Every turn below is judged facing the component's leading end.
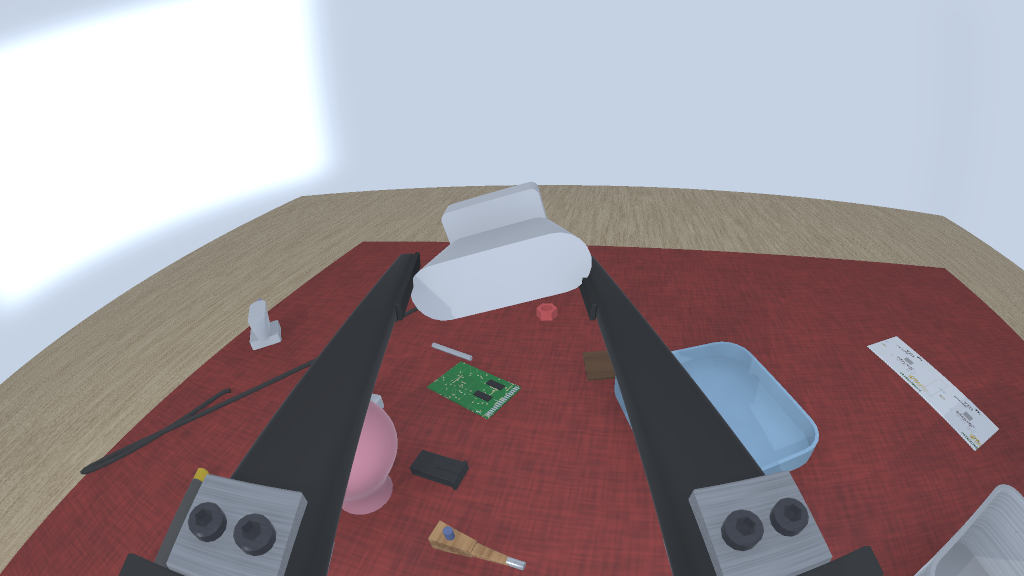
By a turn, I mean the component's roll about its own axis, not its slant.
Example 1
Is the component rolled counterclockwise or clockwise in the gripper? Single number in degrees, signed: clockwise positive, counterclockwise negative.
18

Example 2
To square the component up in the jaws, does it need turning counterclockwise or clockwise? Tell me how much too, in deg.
Counterclockwise, 18°

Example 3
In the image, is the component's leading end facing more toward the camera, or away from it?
Away
